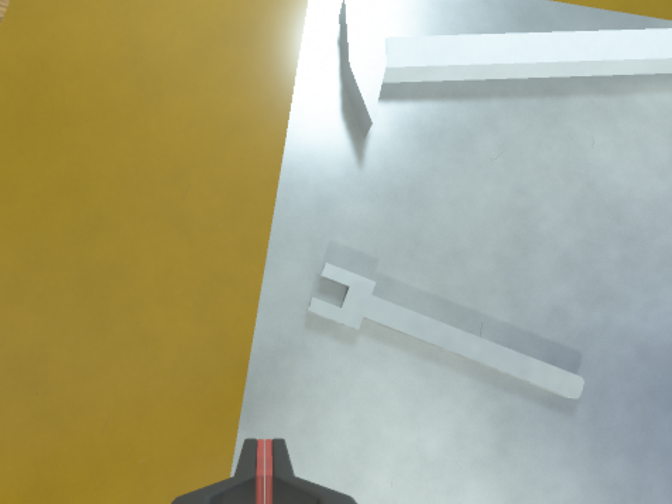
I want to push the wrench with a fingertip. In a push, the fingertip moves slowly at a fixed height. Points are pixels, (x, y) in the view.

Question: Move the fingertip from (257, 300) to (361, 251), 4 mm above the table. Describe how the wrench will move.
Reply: It slides, and turns clockwise by about 15° (seen from above).
